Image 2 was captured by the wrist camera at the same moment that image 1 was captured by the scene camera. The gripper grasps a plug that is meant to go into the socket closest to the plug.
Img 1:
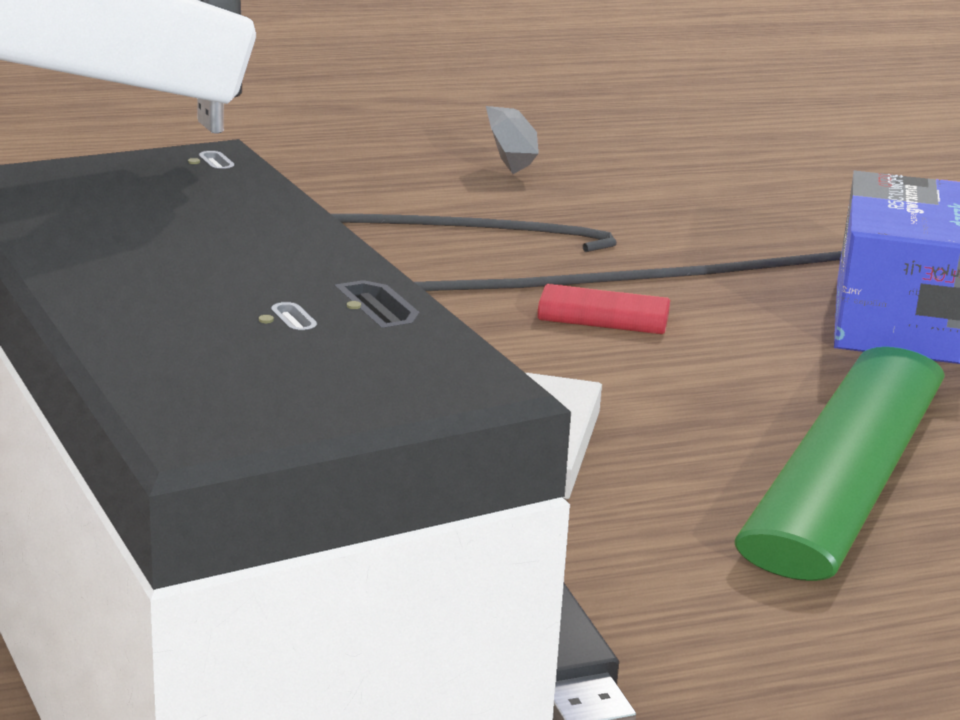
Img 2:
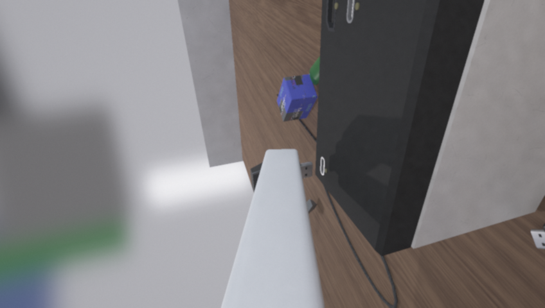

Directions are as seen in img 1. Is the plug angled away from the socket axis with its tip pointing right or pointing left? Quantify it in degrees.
0 degrees

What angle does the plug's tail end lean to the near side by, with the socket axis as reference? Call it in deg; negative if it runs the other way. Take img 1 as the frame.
0

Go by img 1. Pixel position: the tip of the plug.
[210, 126]

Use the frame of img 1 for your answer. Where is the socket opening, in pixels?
[216, 159]

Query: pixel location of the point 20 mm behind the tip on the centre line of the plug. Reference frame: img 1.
[208, 12]

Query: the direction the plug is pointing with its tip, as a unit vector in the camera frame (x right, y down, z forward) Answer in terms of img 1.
[-0.05, 0.90, 0.43]

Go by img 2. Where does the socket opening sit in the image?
[322, 166]

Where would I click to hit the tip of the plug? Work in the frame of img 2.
[311, 169]

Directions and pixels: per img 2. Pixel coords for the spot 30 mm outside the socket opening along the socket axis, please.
[262, 178]

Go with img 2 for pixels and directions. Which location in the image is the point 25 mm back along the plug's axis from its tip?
[260, 179]

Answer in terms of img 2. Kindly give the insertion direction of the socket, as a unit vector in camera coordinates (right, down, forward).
[0.96, -0.18, 0.22]

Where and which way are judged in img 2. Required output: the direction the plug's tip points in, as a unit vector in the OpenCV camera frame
[0.96, -0.18, 0.22]

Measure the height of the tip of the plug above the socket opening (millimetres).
6.2 mm

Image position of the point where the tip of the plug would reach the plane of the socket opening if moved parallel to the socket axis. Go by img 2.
[323, 166]

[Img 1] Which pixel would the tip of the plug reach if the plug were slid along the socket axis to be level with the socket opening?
[211, 161]
